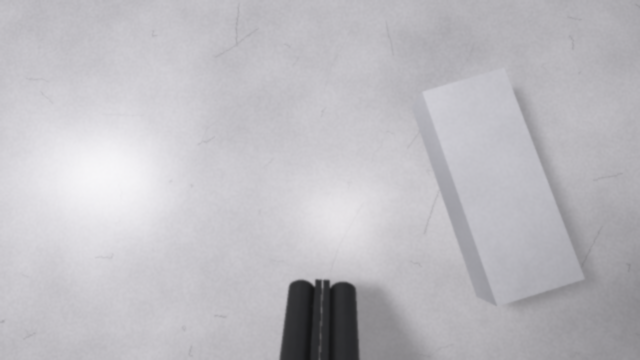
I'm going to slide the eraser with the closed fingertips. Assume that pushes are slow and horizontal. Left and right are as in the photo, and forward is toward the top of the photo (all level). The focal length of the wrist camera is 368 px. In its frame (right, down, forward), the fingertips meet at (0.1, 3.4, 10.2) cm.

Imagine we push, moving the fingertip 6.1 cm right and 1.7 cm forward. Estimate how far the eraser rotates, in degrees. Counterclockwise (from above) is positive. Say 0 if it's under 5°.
42
